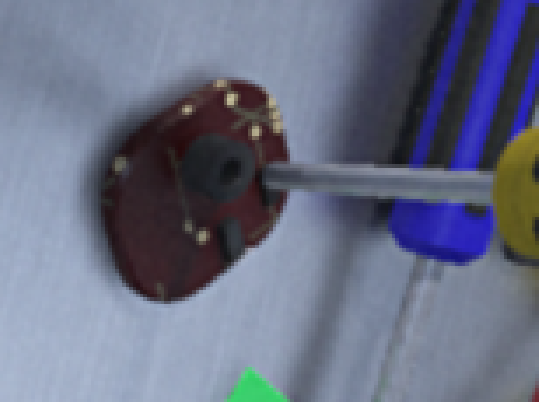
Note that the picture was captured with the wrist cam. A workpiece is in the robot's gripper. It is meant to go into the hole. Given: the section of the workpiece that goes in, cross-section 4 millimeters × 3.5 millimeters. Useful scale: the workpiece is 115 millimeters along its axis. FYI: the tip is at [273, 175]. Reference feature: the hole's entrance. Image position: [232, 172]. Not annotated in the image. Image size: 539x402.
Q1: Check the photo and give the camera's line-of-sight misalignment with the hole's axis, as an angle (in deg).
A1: 48
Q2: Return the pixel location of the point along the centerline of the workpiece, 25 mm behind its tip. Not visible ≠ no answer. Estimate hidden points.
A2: [376, 181]
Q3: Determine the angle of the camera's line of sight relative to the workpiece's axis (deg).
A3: 33
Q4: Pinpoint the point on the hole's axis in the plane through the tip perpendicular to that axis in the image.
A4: [272, 185]
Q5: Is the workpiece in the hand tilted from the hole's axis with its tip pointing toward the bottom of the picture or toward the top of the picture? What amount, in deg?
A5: 8 degrees down
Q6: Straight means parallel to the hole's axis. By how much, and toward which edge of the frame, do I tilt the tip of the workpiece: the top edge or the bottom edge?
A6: 8° toward the top edge
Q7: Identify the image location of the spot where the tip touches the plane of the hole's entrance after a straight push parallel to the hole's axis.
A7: [233, 162]
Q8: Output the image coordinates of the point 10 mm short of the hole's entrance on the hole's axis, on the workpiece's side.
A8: [281, 189]
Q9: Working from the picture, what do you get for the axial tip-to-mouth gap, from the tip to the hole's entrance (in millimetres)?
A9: 8
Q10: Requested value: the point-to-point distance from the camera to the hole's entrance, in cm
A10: 21.9 cm
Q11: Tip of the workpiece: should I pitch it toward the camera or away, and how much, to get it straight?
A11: Toward, 17°
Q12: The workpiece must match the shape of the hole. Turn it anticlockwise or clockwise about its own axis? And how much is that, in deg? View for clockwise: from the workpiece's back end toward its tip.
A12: Hard to tell from this view: somewhere between 5 degrees clockwise and 40 degrees anticlockwise. A closer look or another angle would help.
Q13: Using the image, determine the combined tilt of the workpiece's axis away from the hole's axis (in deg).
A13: 19
